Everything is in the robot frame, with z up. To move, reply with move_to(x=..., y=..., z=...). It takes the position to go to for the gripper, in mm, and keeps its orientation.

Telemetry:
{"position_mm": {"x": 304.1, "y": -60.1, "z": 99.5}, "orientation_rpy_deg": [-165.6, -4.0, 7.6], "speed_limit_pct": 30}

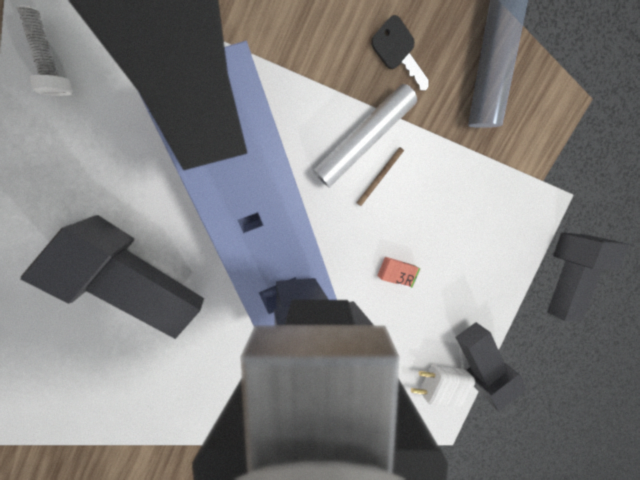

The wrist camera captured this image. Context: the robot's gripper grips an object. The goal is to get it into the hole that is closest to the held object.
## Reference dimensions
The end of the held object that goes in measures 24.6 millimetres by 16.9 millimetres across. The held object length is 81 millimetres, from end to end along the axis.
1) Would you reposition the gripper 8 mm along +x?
move_to(x=312.1, y=-60.1, z=99.5)
